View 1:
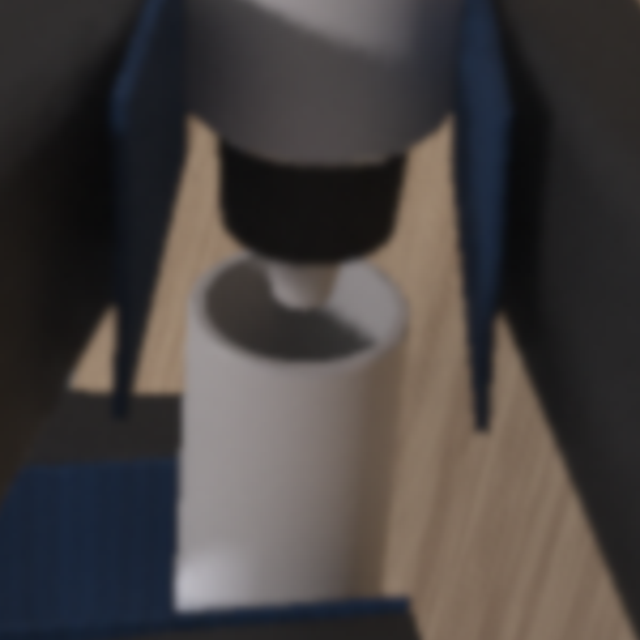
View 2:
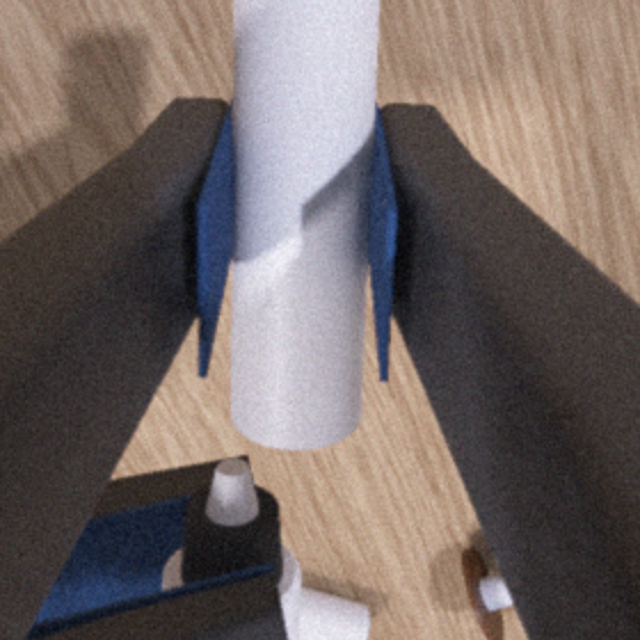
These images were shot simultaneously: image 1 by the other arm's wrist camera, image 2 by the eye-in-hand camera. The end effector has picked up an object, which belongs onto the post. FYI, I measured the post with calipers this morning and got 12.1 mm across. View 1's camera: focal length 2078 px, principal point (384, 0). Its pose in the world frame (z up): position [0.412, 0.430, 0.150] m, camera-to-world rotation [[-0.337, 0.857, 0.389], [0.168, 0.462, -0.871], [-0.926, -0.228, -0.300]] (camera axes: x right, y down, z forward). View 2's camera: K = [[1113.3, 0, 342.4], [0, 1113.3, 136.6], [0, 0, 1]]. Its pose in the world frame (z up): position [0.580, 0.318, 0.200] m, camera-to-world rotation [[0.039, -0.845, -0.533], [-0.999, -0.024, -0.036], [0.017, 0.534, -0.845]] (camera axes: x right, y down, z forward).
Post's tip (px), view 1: (303, 290)
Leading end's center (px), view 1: (300, 304)
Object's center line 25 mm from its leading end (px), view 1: (280, 588)
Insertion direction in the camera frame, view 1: [0.08, -0.89, -0.46]
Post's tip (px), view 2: (232, 467)
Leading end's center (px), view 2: (296, 415)
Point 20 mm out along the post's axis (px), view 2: (233, 307)
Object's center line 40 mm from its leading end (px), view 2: (304, 73)
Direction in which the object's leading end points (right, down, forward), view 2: [-0.03, 0.96, 0.29]
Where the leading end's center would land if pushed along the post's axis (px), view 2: (295, 462)
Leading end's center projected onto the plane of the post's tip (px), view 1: (305, 226)
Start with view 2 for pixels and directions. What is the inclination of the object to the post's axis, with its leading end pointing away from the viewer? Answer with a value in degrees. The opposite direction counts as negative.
0
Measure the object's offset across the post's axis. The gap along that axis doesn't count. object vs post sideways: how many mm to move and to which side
7 mm, left
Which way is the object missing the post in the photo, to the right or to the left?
It's missing it to the right.
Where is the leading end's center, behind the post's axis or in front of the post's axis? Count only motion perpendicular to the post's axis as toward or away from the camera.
Behind
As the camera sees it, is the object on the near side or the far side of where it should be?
the far side
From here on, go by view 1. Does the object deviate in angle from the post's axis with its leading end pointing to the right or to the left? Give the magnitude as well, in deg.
0°
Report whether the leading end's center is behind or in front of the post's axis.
Behind
